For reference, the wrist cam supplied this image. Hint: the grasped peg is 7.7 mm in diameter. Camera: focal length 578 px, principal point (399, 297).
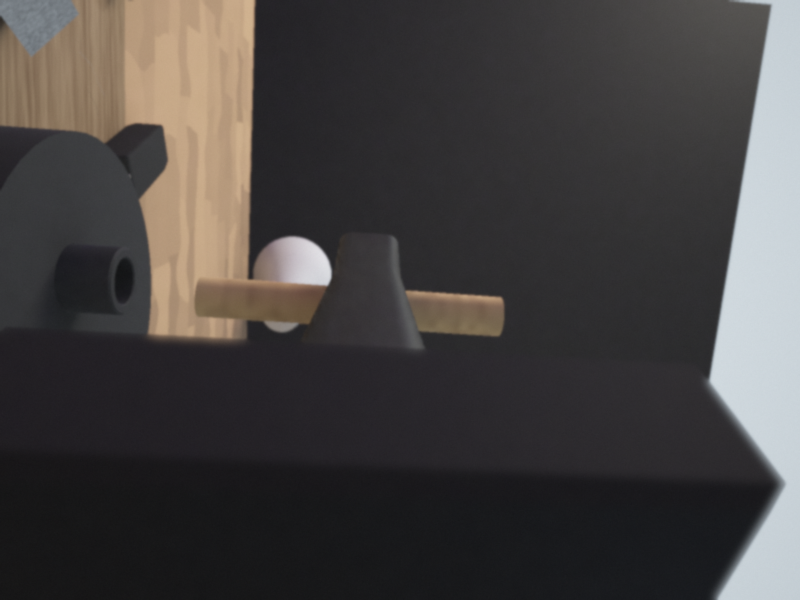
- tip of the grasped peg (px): (199, 296)
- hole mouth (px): (125, 281)
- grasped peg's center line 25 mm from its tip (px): (331, 305)
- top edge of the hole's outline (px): (126, 258)
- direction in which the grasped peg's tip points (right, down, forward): [-0.99, -0.07, -0.08]
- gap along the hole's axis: 15.6 mm
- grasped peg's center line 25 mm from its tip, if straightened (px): (331, 304)
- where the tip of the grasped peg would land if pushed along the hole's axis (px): (116, 291)

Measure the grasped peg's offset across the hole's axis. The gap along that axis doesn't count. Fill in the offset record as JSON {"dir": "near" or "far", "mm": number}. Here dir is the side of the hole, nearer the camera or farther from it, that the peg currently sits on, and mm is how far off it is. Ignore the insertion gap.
{"dir": "near", "mm": 3.7}

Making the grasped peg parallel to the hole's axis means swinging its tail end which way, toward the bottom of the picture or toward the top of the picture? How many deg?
0.6° up

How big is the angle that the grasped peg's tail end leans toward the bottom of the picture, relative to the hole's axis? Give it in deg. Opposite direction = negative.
0.6

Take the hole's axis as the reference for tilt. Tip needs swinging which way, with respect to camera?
Away from the camera.

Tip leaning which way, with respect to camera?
Toward the camera.
